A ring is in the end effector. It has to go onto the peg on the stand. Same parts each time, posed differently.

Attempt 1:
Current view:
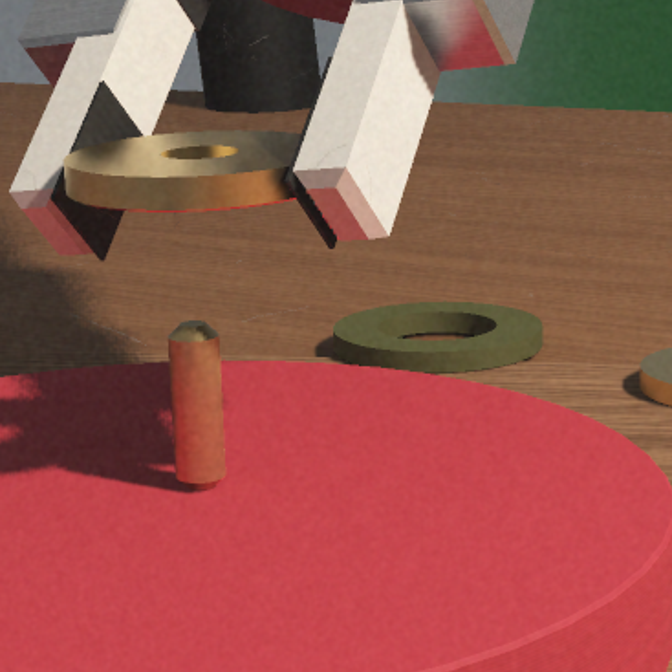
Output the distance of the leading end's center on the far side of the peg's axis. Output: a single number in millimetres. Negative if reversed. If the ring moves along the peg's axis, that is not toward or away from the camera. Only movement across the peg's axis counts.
4
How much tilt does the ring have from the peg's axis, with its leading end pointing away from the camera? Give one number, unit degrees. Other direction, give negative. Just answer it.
1
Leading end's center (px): (201, 185)
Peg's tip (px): (192, 323)
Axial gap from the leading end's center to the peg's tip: 19 mm

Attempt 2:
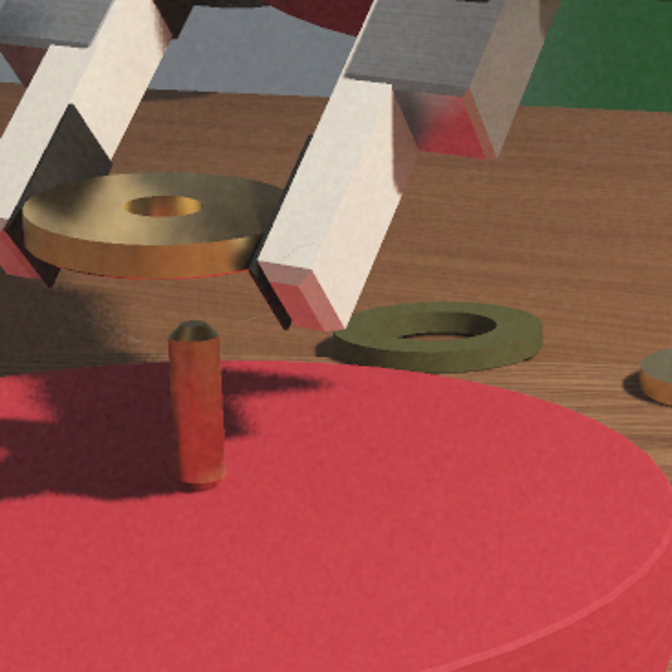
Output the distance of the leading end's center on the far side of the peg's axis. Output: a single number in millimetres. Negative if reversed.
-3
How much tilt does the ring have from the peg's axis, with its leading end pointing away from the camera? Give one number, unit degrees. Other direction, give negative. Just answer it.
5
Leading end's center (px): (163, 239)
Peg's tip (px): (192, 323)
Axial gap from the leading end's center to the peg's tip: 13 mm

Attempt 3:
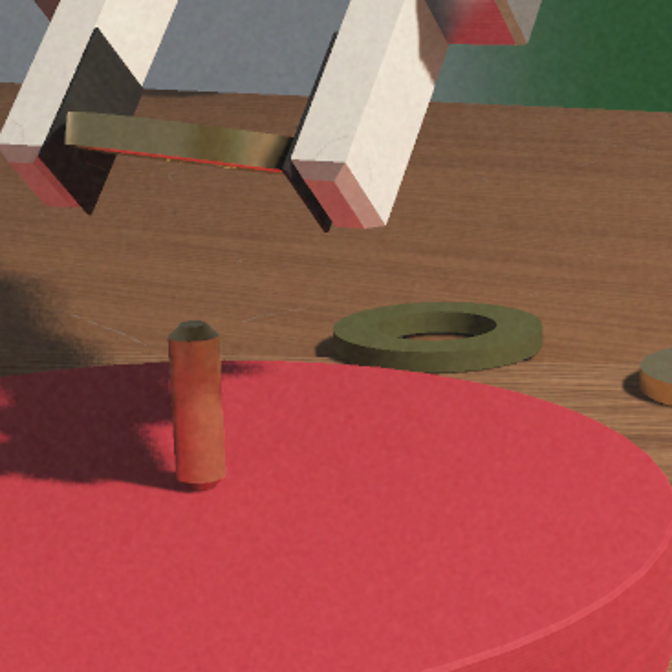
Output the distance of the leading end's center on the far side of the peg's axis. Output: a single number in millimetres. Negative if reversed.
-1
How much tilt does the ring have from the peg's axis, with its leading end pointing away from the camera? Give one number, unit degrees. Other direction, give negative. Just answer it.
-10
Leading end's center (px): (202, 164)
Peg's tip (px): (192, 323)
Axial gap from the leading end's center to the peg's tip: 22 mm

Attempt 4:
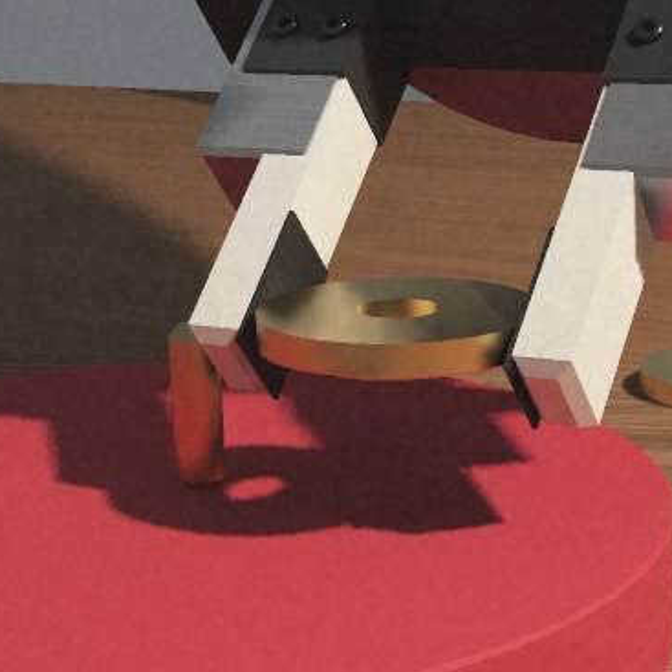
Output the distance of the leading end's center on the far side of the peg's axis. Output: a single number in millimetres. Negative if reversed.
-16
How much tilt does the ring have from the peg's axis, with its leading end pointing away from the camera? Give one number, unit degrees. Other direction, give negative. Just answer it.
0
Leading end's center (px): (399, 342)
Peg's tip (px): (192, 323)
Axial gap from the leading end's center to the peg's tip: 0 mm

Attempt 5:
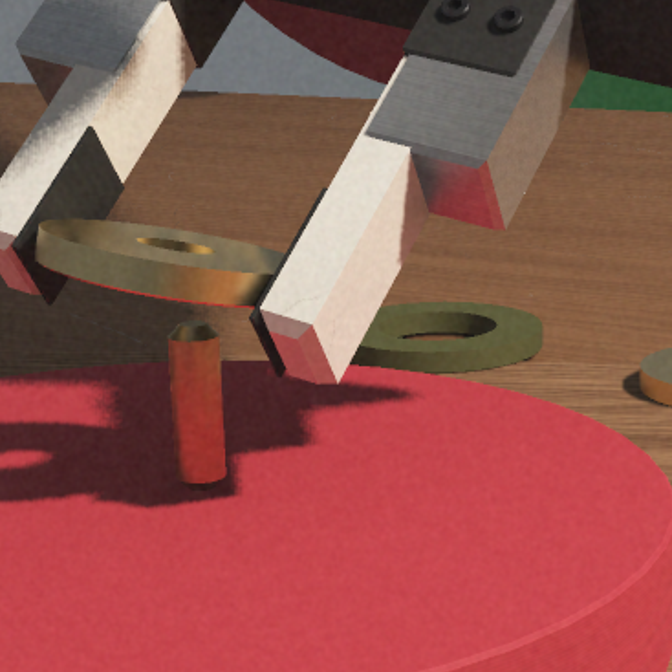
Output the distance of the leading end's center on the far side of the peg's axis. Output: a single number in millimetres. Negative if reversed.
-2
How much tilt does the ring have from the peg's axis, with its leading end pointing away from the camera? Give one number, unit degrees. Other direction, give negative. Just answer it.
-4
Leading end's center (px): (170, 278)
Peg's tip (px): (192, 323)
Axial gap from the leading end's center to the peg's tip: 7 mm

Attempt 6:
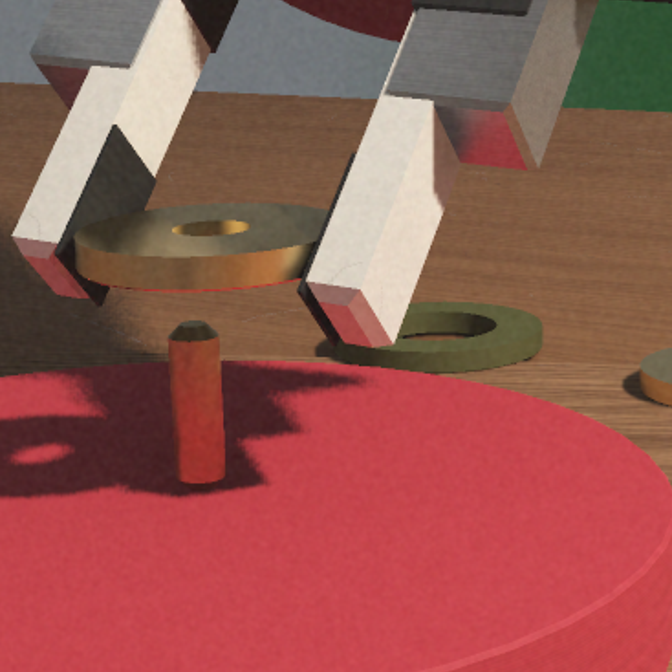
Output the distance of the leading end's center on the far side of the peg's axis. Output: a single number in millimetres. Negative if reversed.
-1
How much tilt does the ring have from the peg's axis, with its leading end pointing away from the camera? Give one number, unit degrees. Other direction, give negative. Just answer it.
0
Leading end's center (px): (213, 261)
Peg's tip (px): (192, 323)
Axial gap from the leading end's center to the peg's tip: 9 mm

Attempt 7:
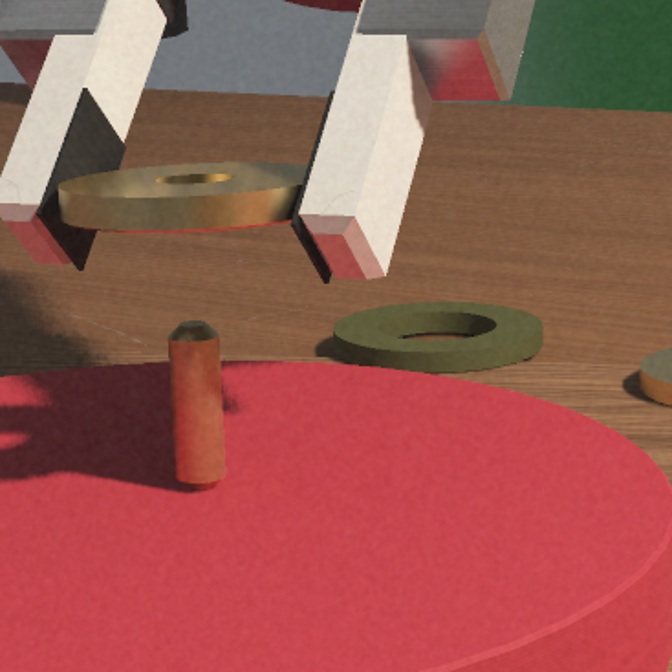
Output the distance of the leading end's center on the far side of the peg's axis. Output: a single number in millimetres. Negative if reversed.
2
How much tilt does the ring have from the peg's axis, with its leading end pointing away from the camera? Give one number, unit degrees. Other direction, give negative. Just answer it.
-3
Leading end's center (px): (196, 212)
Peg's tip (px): (192, 323)
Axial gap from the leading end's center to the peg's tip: 15 mm

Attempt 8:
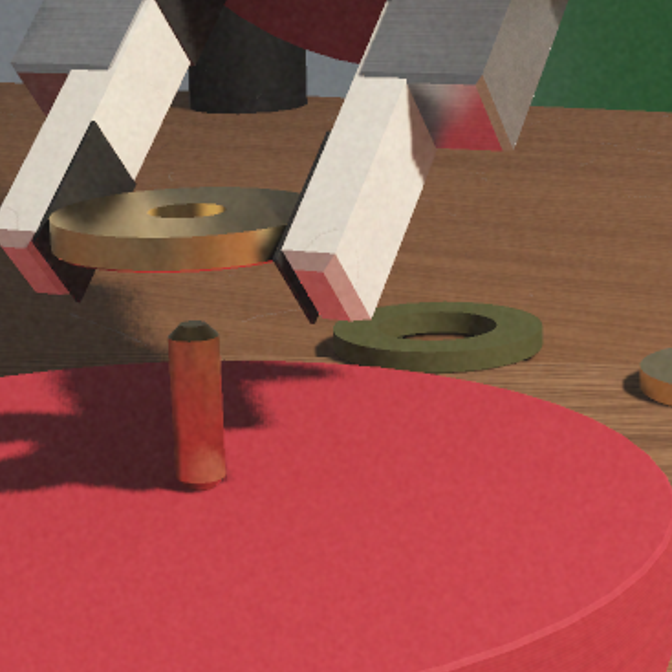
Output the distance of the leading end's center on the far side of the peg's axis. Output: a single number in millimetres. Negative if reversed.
0
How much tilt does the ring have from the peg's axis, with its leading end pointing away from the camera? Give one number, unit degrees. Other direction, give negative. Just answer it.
0
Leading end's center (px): (188, 244)
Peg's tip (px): (192, 323)
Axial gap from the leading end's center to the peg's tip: 11 mm
